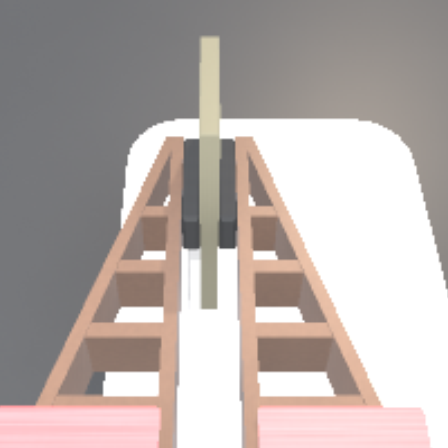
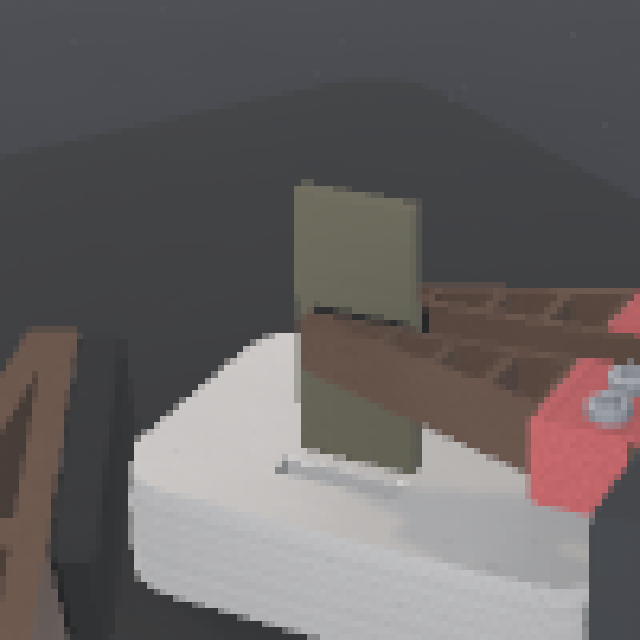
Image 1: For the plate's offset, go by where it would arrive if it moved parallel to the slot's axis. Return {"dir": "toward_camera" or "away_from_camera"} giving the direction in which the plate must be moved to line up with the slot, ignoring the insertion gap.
{"dir": "away_from_camera"}

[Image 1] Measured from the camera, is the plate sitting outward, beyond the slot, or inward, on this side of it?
Inward

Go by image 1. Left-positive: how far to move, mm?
1.5 mm

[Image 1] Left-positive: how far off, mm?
-1.5 mm

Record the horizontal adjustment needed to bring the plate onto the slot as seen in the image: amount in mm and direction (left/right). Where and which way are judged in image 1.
1.5 mm left
